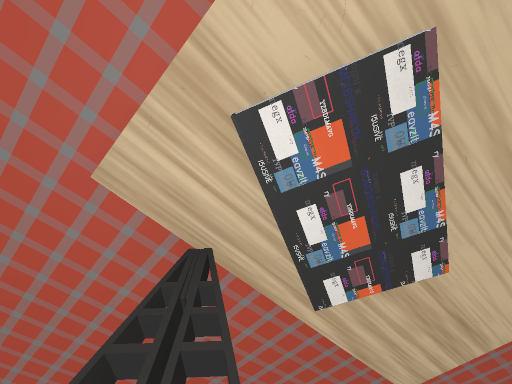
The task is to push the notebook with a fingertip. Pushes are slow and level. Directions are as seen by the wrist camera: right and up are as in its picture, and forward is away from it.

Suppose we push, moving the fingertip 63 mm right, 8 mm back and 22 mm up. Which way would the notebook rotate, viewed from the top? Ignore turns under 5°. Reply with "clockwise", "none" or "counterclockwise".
none

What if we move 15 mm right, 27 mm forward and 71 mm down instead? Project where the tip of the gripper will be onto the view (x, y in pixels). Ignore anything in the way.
(232, 345)

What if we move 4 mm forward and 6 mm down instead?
(202, 264)

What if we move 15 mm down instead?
(201, 280)

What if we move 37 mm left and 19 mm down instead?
(137, 288)
